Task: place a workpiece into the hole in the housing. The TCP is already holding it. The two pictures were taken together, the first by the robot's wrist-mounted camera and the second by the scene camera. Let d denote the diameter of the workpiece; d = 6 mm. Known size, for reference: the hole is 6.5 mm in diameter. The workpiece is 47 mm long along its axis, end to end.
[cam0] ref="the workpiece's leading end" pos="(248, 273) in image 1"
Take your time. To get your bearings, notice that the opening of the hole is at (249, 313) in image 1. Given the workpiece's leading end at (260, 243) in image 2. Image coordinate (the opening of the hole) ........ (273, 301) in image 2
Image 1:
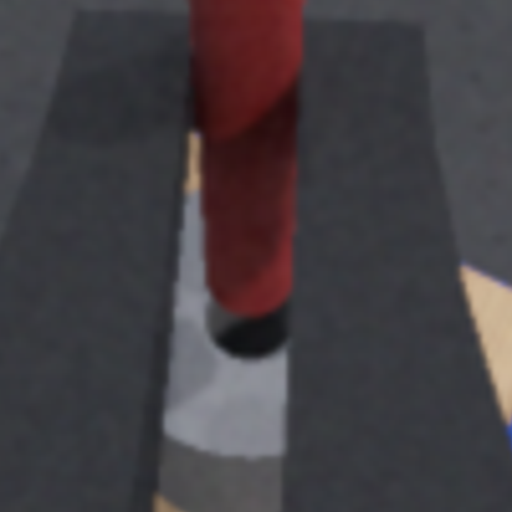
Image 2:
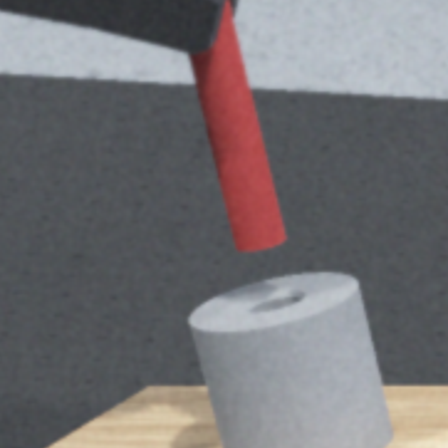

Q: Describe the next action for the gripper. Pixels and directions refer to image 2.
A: It's lined up and straight, so slide it straight in.
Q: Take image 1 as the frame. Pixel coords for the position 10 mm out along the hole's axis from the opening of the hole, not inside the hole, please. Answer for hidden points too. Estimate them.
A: (248, 261)
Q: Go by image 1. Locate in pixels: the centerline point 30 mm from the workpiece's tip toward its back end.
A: (246, 76)
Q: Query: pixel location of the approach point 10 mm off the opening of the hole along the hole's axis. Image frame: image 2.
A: (254, 222)
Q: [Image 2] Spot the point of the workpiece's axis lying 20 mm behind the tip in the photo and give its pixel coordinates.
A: (221, 80)
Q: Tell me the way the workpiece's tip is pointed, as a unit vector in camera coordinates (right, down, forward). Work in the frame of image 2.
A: [0.16, 0.91, 0.39]
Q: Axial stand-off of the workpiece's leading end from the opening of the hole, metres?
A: 0.0073 m
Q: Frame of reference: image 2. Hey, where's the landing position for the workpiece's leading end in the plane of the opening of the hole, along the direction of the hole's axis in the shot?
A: (275, 301)
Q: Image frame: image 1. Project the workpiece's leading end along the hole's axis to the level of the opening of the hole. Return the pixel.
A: (249, 311)
